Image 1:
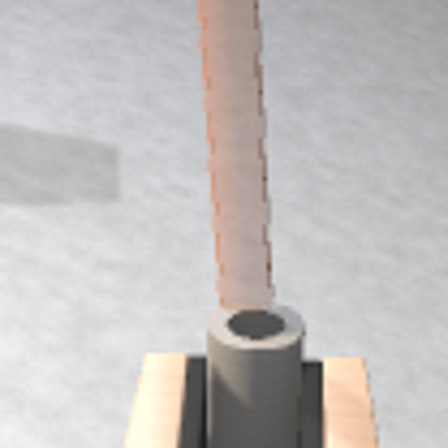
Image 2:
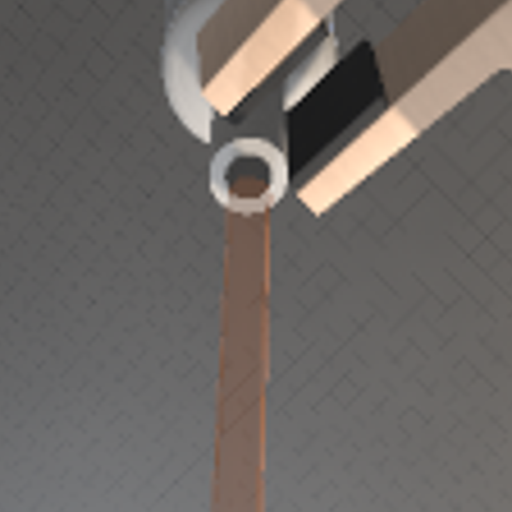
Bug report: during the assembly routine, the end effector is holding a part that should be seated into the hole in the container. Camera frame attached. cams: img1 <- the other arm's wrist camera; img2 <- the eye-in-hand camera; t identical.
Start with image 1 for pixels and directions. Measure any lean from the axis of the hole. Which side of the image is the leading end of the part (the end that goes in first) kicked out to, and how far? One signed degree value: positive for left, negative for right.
-5°
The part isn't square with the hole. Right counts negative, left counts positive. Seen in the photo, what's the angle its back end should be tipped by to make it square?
-5°
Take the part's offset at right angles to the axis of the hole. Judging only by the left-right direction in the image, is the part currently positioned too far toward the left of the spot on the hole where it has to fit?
Yes
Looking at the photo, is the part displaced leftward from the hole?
Yes
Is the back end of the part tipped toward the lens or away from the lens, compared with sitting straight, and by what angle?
Away from the lens, 6°
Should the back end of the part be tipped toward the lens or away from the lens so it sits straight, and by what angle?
Toward the lens, 6°
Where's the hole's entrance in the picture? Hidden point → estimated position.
[256, 324]
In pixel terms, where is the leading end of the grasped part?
[246, 302]
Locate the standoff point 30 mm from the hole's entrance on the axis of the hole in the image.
[264, 93]
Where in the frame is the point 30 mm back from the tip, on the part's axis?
[231, 59]
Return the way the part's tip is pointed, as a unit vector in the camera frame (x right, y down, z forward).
[0.07, 0.85, 0.51]
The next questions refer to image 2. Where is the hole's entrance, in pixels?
[248, 176]
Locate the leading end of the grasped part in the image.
[249, 195]
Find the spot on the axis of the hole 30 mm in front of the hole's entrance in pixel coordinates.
[248, 283]
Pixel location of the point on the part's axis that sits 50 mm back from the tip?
[240, 428]
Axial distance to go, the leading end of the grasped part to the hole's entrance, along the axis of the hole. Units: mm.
2.6 mm
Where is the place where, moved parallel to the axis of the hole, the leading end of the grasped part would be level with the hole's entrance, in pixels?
[249, 187]
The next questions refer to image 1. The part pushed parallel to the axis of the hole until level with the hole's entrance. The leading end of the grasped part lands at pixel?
[245, 320]
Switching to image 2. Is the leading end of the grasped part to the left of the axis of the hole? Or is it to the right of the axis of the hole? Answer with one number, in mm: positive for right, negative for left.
0.1
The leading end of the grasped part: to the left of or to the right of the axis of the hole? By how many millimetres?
right, 0.1 mm
